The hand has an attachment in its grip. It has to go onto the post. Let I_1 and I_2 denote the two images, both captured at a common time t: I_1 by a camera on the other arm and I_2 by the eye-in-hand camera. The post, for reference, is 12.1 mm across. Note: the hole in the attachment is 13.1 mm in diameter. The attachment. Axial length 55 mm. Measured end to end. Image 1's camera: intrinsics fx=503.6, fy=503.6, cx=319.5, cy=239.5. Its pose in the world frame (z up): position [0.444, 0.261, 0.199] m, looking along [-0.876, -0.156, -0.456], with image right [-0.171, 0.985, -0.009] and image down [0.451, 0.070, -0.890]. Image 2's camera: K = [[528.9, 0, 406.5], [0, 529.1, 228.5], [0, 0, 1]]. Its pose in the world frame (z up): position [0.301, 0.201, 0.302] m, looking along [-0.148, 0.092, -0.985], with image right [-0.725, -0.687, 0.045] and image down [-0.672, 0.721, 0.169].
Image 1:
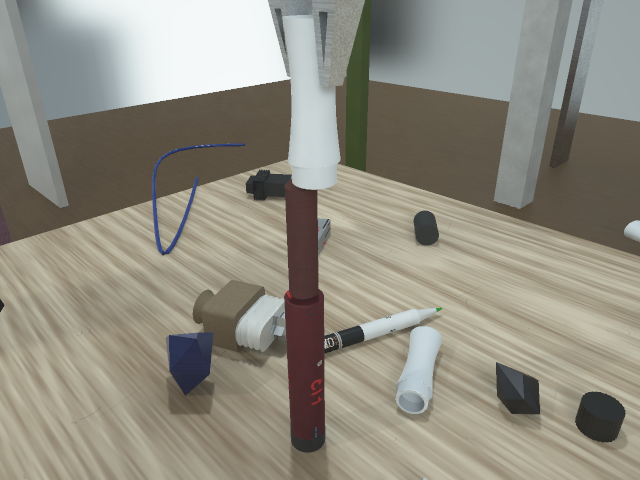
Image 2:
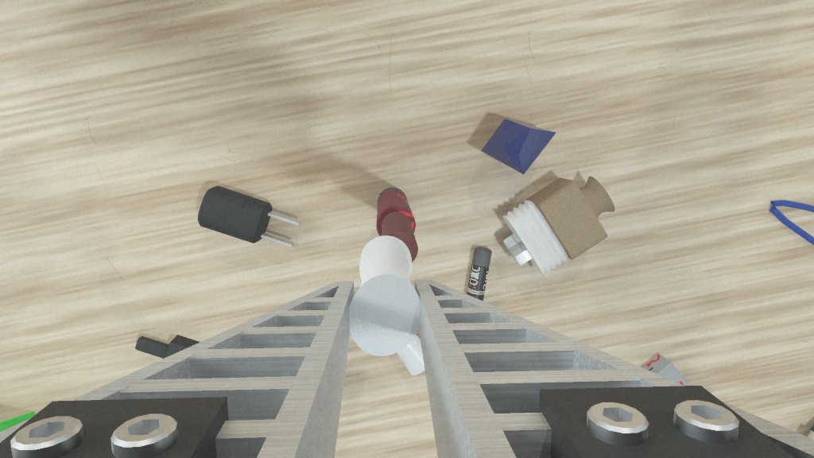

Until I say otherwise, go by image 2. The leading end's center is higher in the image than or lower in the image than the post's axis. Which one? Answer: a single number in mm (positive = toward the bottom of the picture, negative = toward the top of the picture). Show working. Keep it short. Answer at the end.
Leading end at (385, 260), post at (399, 250)
Gap along the axis ≈ 0.2 mm
Pushed straight on, it lands at (385, 260)
Its miss has a component of 9.3 px toward the bottom of the picture
Scale that way ≈ 3.01 px/mm
Offset = 9.3 / 3.01 = 3.1 mm
So: +3.1

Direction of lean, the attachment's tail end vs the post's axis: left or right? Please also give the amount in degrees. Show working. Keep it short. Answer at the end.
Leading end at (385, 260)
50 mm back along its center line: (384, 308)
If it were straight, that would be at (387, 309)
The difference has a component of 2.2 px left
At about 4.32 px/mm, that's 2.2 / 4.32 = 0.5 mm
Its tail end leans asin(0.5 / 50) = 1° that way, so its leading end points right
So: left, 1 degree
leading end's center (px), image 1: (314, 181)
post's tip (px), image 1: (300, 180)
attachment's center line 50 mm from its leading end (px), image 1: (312, 34)
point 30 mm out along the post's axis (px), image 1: (298, 97)
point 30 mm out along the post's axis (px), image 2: (403, 273)
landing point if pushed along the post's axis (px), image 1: (314, 182)
